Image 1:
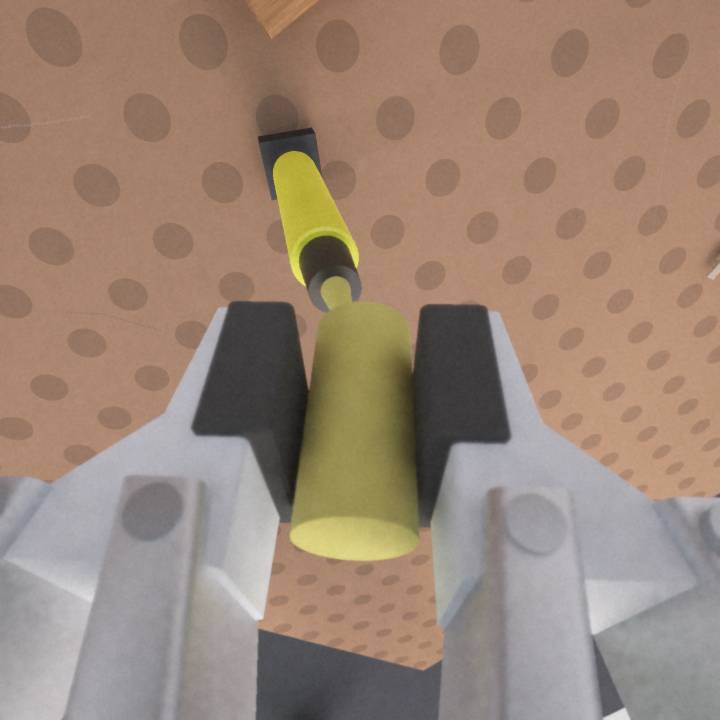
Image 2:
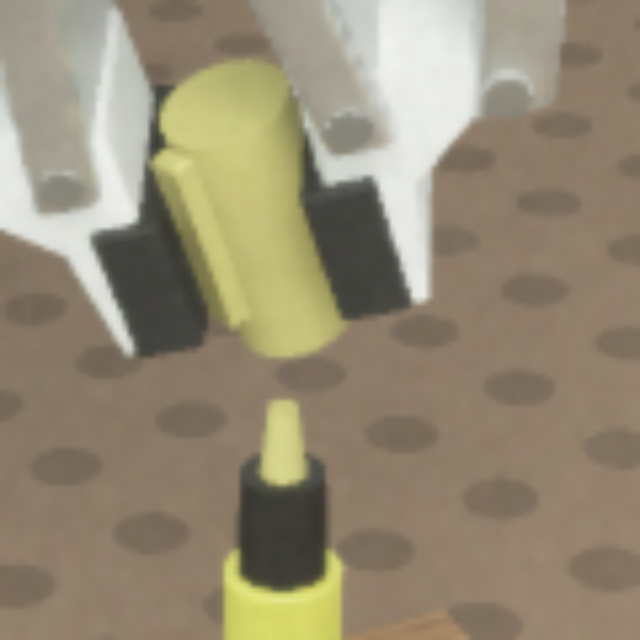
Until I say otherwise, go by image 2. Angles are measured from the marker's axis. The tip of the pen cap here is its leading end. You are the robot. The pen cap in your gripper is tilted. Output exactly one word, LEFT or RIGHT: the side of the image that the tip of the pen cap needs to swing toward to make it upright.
LEFT
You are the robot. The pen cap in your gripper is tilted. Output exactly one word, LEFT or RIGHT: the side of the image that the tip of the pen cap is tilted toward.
RIGHT
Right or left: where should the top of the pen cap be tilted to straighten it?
right
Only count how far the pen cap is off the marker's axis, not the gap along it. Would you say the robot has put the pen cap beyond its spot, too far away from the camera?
Yes
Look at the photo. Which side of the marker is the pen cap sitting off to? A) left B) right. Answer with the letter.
B
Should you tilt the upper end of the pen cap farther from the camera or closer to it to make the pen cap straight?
farther
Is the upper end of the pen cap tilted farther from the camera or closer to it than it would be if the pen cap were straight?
closer
